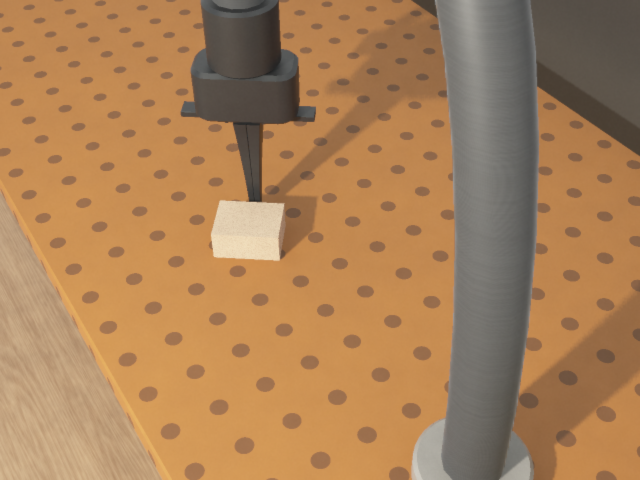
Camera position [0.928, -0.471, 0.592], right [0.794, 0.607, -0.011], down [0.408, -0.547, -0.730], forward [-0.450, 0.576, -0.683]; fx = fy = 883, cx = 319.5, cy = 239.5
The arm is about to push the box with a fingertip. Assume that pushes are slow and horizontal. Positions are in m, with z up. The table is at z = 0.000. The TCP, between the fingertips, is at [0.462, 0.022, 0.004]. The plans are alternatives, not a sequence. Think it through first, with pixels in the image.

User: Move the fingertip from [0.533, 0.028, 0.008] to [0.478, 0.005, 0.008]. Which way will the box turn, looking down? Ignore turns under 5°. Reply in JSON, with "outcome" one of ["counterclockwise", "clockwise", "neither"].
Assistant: Center of mass: [249, 230]
Path: [315, 231] to [257, 222]
Looking along the push, its line passes 0.020 m right of the center of mass.
Pushing on the right turns it counterclockwise.
Answer: {"outcome": "counterclockwise"}

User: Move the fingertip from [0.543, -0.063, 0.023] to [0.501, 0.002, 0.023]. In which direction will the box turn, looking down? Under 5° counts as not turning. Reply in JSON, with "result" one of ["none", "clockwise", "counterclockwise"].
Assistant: Center of mass: [249, 230]
Path: [262, 278] to [273, 221]
Looking along the push, its line passes 0.023 m right of the center of mass.
Pushing on the right turns it counterclockwise.
Answer: {"result": "counterclockwise"}

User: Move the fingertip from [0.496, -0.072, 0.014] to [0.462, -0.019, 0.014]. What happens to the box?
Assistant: Center of mass: [249, 230]
Path: [218, 269] to [229, 223]
Looking along the push, its line passes 0.021 m left of the center of mass.
Pushing on the left turns it clockwise.
Answer: It slides, and turns clockwise by about 45° (seen from above).

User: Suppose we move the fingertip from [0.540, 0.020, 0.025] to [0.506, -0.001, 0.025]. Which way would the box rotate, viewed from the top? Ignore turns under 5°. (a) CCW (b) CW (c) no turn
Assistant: Center of mass: [249, 230]
Path: [315, 226] to [274, 224]
The line of the push goes through the center of mass.
That leaves almost no lever to turn it.
Answer: c
